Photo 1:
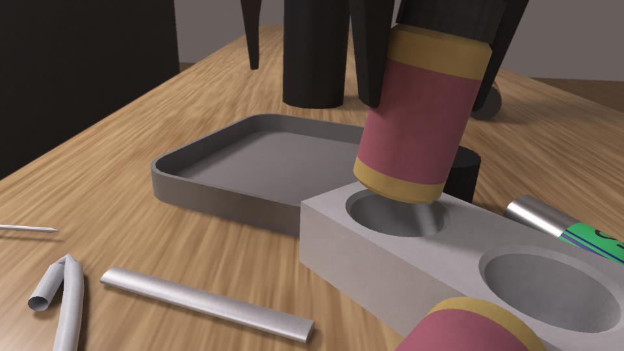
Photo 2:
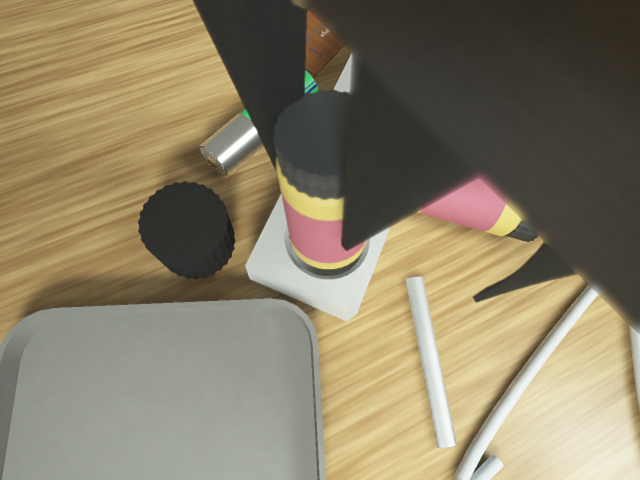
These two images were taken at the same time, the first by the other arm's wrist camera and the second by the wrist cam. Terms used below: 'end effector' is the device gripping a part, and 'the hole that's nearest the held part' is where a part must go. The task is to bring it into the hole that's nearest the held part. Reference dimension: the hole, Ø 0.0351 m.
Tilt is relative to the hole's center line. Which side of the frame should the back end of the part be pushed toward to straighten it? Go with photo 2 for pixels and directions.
Right

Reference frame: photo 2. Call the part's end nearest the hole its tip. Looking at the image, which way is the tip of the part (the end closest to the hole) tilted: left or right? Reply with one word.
right

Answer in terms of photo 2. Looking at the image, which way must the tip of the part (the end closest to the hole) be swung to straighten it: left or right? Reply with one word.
left

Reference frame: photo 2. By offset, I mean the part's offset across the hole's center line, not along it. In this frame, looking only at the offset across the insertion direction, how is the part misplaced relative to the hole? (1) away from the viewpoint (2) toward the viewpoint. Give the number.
2

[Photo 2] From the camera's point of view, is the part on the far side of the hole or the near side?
The near side

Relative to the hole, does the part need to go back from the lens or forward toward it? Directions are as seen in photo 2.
Back from the lens, 2 mm.

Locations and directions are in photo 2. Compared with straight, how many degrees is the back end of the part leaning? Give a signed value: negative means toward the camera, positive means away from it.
+6°
